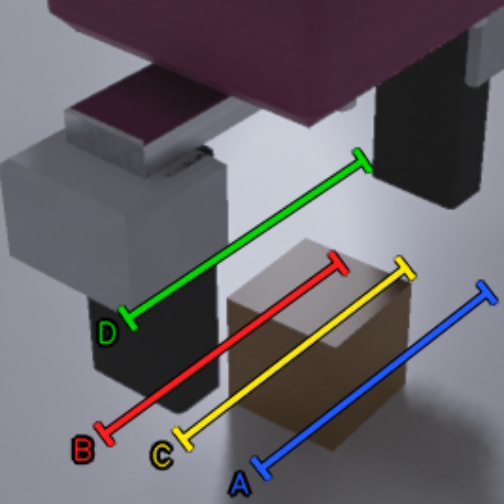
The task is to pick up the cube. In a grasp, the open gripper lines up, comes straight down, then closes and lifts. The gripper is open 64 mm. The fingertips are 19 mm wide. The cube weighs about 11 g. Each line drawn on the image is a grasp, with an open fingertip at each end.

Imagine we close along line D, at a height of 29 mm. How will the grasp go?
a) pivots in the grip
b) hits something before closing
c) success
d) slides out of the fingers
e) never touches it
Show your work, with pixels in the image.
Open fingertips: (127, 318) and (362, 160)
Way in: clear.
Between the pads: nothing. They close 6 mm short of it.
Answer: e
